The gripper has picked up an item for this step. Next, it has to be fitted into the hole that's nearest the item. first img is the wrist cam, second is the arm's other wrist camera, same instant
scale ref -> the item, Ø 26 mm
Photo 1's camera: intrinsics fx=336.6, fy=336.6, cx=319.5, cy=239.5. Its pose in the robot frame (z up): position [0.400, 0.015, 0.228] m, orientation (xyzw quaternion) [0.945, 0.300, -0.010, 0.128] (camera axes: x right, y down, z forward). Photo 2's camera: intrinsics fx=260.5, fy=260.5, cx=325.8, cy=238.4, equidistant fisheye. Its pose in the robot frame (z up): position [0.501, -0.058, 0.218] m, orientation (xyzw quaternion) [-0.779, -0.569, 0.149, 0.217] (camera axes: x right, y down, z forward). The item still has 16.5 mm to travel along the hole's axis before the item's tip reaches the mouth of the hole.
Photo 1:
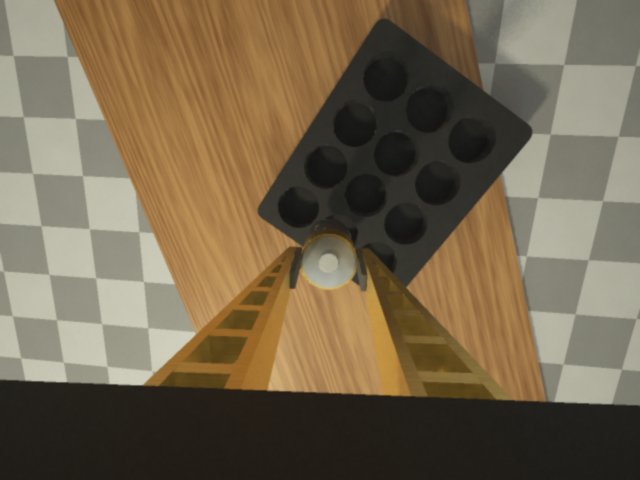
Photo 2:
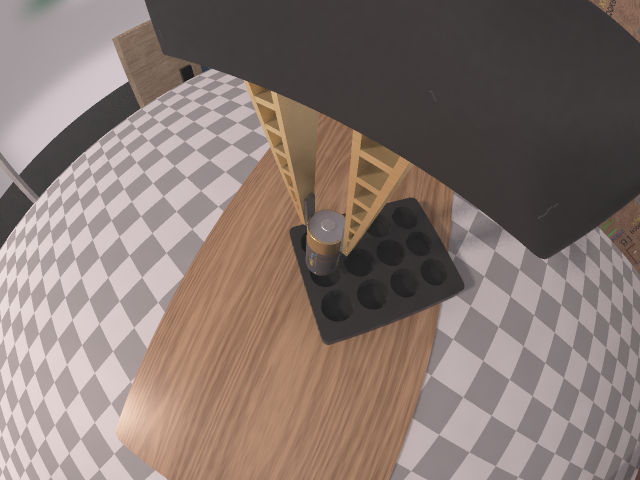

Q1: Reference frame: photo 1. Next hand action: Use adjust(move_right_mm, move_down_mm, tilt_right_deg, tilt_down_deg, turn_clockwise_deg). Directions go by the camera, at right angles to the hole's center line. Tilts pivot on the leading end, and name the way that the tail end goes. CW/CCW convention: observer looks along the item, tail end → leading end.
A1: adjust(4.1, 0.4, -4, 2, 0)
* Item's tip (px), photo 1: (329,240)
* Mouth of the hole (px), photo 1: (337,234)
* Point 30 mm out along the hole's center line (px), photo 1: (335,246)
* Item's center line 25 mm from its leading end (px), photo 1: (329,249)
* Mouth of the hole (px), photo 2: (325,272)
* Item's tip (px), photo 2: (322,260)
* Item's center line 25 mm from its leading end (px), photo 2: (324,245)
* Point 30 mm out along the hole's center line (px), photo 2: (326,256)
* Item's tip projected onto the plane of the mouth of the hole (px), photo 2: (322,269)
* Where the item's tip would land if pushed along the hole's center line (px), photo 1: (331,234)
